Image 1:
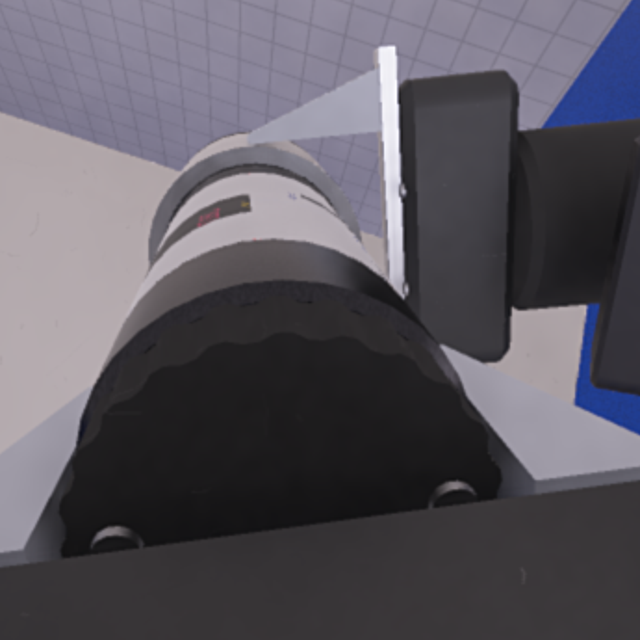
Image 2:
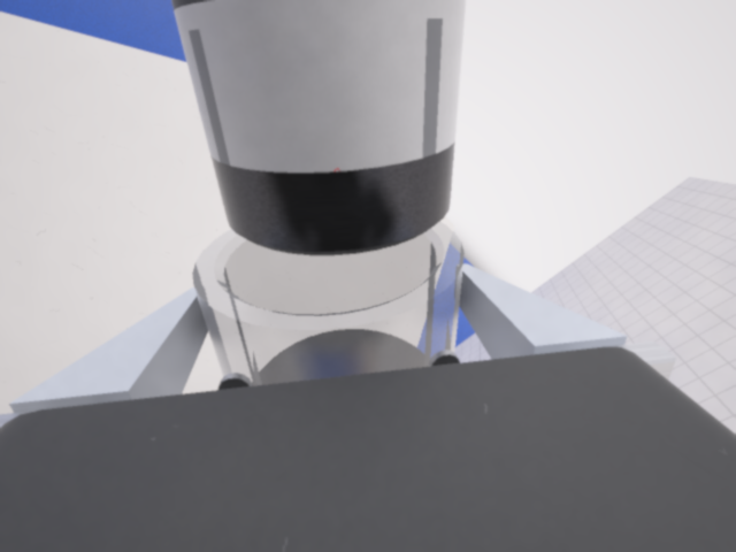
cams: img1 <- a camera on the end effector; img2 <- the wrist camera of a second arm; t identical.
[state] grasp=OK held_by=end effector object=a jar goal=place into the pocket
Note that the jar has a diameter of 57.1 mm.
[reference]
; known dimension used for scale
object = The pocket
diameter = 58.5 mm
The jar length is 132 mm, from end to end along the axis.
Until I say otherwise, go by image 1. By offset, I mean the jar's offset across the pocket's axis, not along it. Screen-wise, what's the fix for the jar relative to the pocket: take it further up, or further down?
Take it further down on the screen.
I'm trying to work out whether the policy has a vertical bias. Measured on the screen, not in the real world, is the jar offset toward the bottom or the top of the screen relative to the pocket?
Top
